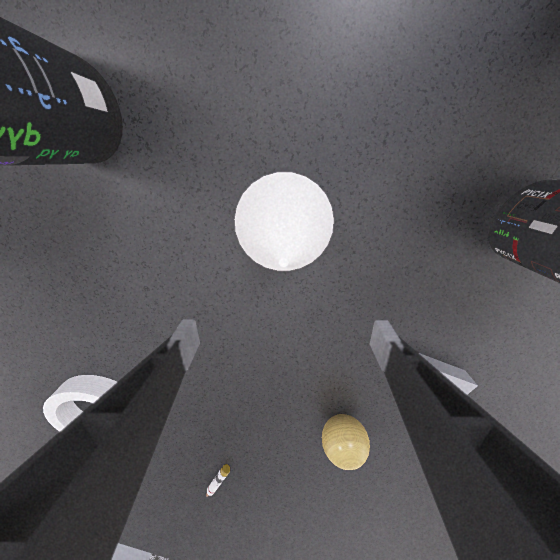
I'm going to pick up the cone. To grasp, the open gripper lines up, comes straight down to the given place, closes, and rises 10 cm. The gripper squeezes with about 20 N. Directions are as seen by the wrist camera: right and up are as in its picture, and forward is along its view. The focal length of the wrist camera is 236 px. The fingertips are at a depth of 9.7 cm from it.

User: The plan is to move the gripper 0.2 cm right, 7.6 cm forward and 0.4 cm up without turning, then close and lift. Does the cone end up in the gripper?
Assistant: No.

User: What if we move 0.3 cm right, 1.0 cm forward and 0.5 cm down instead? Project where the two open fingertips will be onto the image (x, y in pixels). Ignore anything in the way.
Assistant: [211, 337] and [368, 338]

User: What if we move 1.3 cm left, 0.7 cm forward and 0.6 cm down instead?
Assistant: [173, 340] and [334, 341]

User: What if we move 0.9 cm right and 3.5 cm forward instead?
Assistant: [236, 317] and [363, 318]

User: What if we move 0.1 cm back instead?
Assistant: [197, 332] and [372, 333]

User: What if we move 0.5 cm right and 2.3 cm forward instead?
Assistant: [224, 321] and [364, 322]

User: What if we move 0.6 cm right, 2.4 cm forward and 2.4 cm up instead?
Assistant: [226, 275] and [365, 275]

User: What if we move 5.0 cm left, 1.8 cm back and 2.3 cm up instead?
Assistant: [29, 275] and [240, 275]

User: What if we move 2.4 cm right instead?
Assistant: [255, 331] and [429, 332]
